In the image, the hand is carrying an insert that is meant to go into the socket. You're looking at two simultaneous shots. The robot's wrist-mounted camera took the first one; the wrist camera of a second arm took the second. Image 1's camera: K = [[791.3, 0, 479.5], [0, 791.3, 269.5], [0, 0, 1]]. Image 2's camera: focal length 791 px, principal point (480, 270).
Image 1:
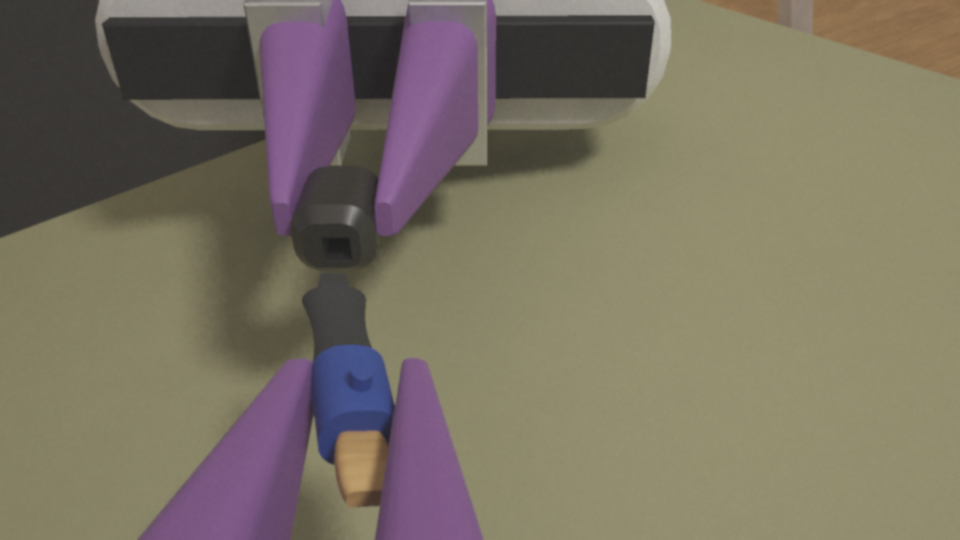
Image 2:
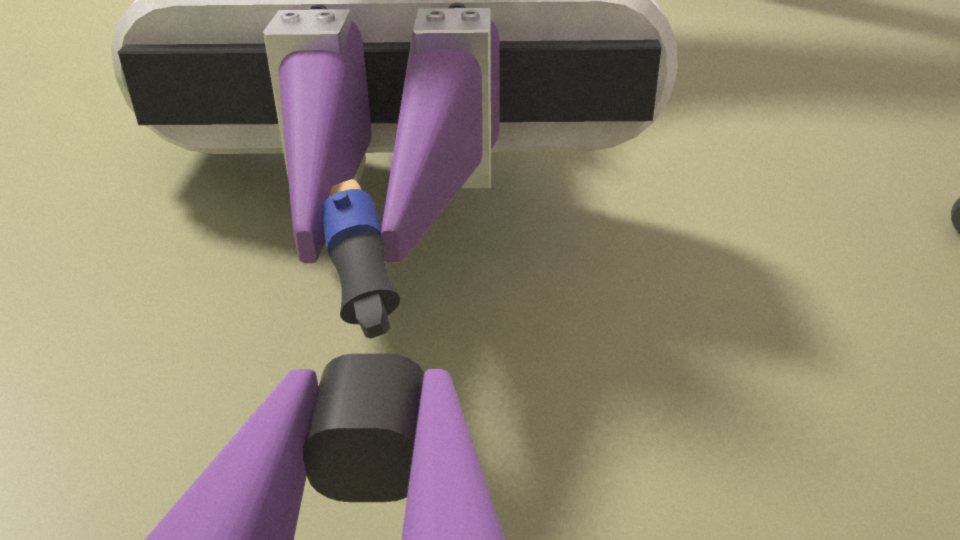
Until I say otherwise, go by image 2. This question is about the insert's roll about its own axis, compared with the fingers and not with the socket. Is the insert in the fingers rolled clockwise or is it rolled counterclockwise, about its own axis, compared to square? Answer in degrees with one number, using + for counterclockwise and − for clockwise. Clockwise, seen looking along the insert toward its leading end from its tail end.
-13
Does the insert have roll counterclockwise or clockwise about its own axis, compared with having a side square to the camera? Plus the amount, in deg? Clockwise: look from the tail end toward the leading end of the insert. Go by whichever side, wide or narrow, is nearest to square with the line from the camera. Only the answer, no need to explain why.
9° clockwise
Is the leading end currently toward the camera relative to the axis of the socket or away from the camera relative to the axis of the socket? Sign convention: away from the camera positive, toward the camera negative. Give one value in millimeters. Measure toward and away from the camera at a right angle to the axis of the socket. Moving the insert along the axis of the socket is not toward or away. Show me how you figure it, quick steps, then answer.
Image 2: leading end at (375, 331), socket at (372, 382)
Image 1: leading end at (330, 278), socket at (336, 249)
Let g be the gap along the axis, d the offset away from image 2's camera, and s the offset to the right in image 2
s ≈ -0.9 mm
In image 2 it looks 7.7 mm out along the axis: 0.69 g - 0.72 d = 7.7
In image 1 it looks 4.8 mm out along the axis: 0.58 g + 0.7 d + 0.42 s = 4.8
Solving: g = 10.1 mm, d = -1.0 mm
Final answer: -1.0
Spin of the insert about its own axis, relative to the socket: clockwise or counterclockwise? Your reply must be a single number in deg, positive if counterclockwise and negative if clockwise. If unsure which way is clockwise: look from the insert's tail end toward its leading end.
-13
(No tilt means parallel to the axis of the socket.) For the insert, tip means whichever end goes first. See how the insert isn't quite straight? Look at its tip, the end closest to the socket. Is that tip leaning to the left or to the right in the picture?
Right
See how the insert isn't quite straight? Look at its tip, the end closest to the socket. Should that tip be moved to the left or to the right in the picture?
Left
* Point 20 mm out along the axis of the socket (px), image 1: (317, 324)
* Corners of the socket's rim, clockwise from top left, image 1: (321, 237), (349, 237), (352, 260), (324, 260)
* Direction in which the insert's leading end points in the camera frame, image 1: [-0.25, -0.55, 0.80]
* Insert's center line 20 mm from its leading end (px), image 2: (359, 258)
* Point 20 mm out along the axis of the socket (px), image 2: (387, 298)
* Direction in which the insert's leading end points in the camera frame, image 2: [0.24, 0.56, -0.79]
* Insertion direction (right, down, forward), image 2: [-0.01, 0.57, -0.82]
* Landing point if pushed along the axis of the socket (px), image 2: (367, 376)
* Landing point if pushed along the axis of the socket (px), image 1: (339, 243)
